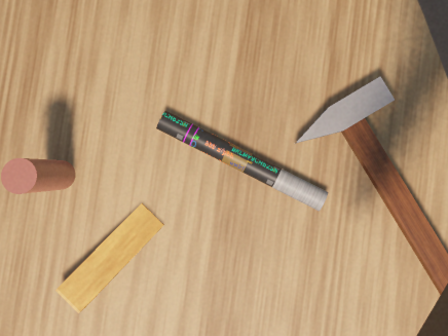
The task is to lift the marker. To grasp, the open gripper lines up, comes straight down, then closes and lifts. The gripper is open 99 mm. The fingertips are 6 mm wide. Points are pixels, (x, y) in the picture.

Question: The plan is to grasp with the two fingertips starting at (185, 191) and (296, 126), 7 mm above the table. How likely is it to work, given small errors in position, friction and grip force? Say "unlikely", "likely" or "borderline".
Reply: borderline
